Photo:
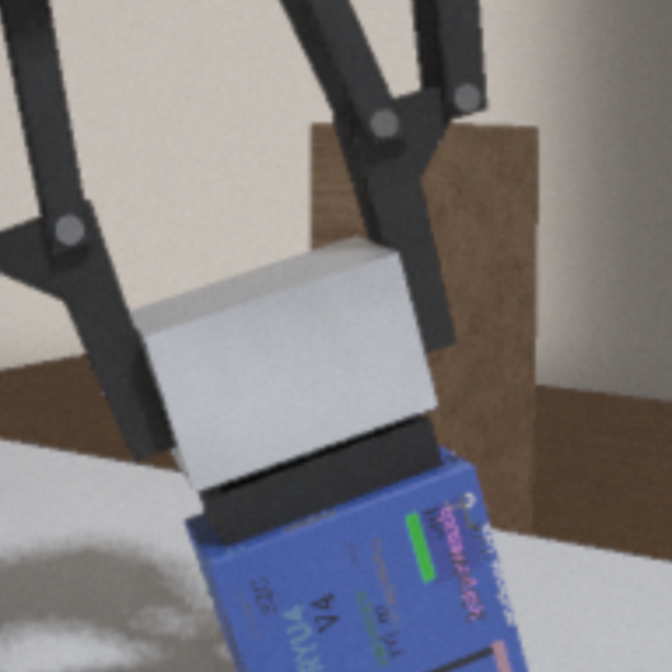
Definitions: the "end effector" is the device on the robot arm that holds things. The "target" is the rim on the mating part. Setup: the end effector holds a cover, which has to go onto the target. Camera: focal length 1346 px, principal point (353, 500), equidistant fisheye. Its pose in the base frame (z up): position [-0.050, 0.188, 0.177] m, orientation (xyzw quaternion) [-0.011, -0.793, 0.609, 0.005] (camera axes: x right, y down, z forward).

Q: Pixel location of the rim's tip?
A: (307, 446)
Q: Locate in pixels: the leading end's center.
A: (300, 431)
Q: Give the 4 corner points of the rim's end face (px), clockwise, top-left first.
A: (190, 473), (395, 398), (431, 419), (210, 500)
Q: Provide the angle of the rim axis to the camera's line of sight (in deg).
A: 74
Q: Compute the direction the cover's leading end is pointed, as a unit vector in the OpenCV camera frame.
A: [0.25, 0.89, 0.37]
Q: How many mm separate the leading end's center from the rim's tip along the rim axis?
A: 1.6 mm
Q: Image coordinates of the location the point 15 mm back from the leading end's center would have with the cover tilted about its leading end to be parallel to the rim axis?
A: (275, 350)
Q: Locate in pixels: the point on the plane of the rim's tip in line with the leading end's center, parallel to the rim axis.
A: (303, 439)
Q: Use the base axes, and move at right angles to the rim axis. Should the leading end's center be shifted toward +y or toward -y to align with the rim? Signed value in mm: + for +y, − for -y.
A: 4.9
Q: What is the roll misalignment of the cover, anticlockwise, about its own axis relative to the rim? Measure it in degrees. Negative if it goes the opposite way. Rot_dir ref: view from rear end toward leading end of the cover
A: -1
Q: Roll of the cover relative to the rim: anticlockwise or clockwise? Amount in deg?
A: 1° clockwise
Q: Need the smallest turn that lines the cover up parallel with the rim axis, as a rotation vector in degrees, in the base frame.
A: [3, 1, -1]
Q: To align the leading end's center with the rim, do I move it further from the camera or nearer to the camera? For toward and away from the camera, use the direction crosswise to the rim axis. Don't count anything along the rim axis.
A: nearer
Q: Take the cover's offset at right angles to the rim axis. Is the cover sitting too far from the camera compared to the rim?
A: Yes
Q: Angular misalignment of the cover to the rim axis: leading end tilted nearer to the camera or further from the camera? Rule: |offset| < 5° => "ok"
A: ok
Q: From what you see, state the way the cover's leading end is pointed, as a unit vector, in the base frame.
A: [-0.25, -0.12, -0.96]
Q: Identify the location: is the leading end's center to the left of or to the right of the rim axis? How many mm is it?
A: 0.4 mm left
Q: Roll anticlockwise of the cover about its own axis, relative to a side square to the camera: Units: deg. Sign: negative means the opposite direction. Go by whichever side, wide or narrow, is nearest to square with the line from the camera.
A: 10
